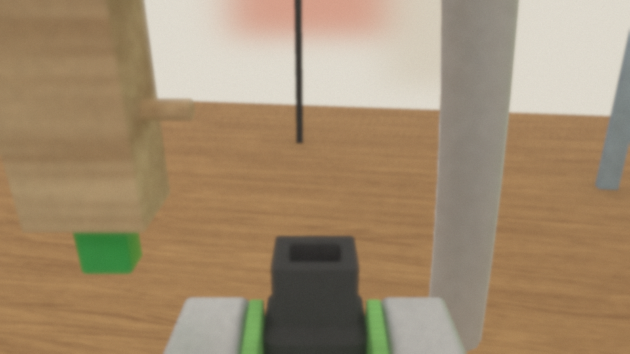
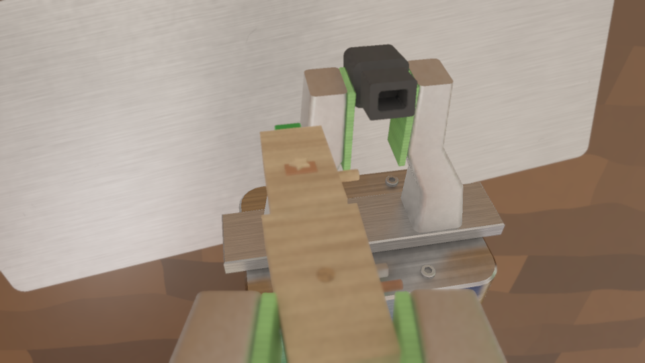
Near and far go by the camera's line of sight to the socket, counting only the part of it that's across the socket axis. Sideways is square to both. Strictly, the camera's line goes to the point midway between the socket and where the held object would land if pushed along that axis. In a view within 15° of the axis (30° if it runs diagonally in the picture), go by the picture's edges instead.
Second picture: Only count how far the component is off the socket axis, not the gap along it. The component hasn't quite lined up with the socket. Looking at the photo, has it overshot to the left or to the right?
It has overshot to the left.
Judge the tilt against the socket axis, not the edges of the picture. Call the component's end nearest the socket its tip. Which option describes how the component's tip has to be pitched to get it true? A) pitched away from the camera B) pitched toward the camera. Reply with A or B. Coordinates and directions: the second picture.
A
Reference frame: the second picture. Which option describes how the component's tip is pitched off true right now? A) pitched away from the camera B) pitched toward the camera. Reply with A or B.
B
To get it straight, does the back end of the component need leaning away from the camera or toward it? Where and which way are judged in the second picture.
Toward the camera
